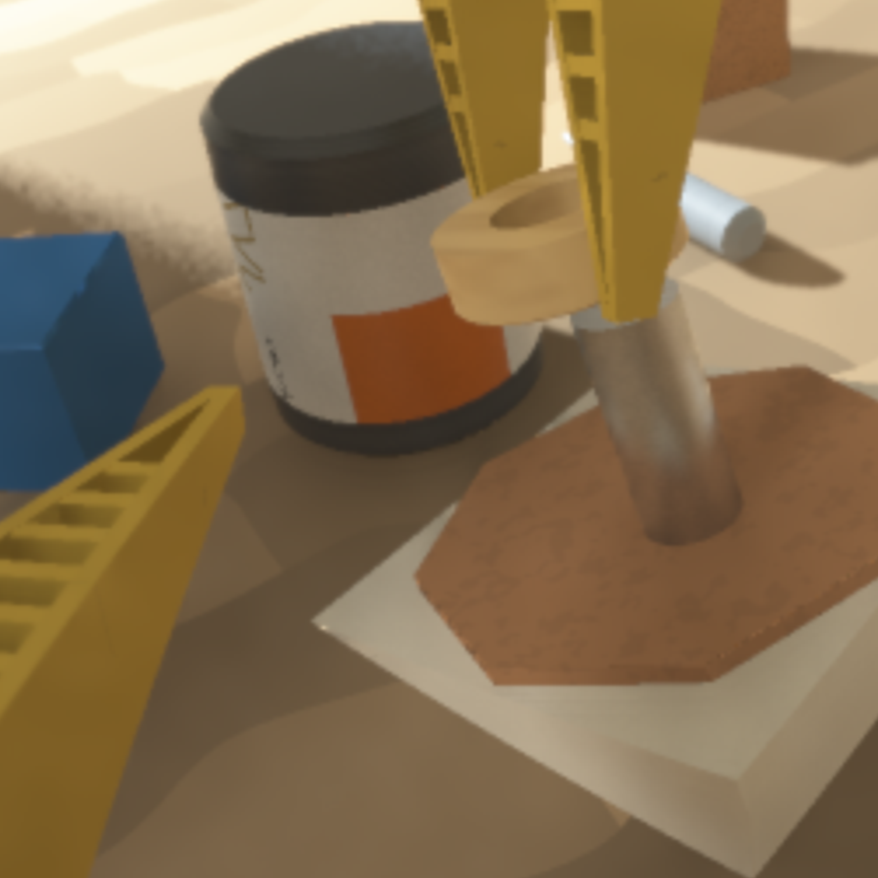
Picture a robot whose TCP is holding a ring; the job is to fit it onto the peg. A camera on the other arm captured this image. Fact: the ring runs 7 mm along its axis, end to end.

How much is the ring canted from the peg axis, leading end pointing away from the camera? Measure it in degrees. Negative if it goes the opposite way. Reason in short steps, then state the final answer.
If it were straight, the ring would be seen about 69° from end-on
It's seen about 71° from end-on
Its tail end leans 71 - 69 = 2° further from the camera, so its leading end points nearer to the camera
Answer: -2

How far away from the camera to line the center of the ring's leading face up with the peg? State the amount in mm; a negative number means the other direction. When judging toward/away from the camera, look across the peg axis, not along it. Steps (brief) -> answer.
Leading end at (571, 269), peg at (623, 301)
Gap along the axis ≈ 7.1 mm
Pushed straight on, it lands at (591, 328)
Its miss has a component of 15.5 px nearer to the camera
Scale that way ≈ 3.77 px/mm
Offset = 15.5 / 3.77 = 4.1 mm
Answer: 4.1
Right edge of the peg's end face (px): (677, 284)
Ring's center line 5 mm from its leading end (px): (556, 224)
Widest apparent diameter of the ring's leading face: 246 px
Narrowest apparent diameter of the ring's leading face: 81 px
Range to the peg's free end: 14.4 cm
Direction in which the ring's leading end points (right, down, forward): [0.29, 0.90, 0.32]
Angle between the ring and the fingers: 16 deg
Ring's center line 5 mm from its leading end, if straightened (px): (556, 225)
